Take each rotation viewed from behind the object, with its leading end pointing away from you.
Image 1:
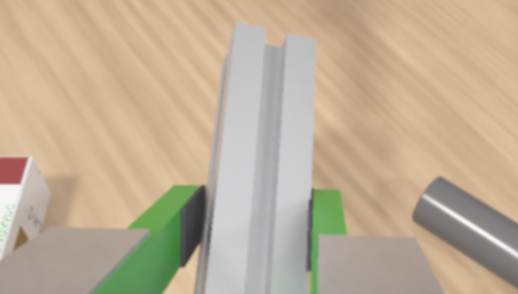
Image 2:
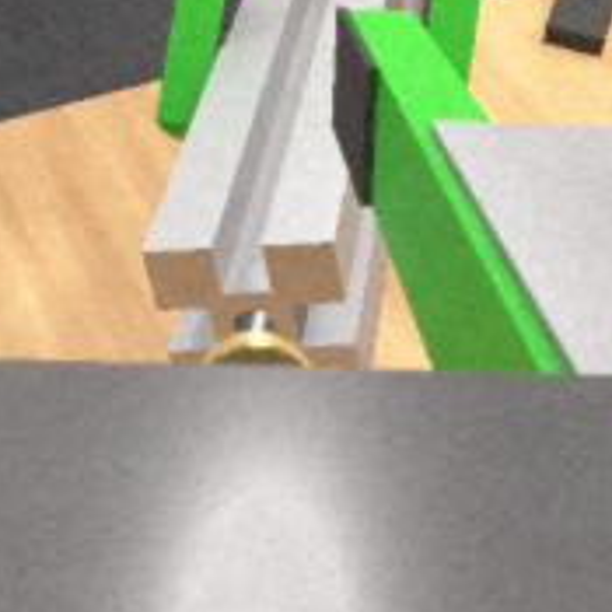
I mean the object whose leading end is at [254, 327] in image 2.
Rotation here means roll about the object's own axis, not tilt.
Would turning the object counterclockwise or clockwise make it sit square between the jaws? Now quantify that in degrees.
Counterclockwise, 16°
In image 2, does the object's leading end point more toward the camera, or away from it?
Toward
